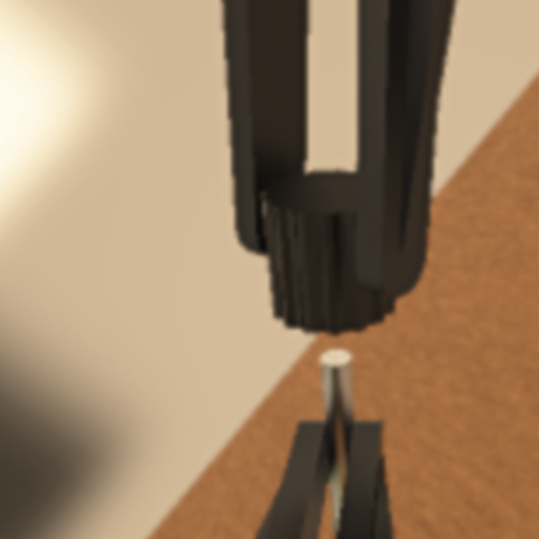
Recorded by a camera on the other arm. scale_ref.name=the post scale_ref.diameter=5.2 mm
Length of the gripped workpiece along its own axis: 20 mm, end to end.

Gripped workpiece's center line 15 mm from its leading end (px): [329, 222]
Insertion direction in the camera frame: [0.00, 0.88, 0.47]
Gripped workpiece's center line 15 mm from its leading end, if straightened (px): [329, 222]
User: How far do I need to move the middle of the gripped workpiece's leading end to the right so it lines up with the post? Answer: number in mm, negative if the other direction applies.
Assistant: -0.3
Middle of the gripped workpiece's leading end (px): [334, 305]
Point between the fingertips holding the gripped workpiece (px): [329, 272]
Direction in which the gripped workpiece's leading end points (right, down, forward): [0.00, 0.89, 0.46]
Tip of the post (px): [336, 357]
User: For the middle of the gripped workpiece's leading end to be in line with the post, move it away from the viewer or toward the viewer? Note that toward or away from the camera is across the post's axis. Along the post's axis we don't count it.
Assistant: Toward
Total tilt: 1°
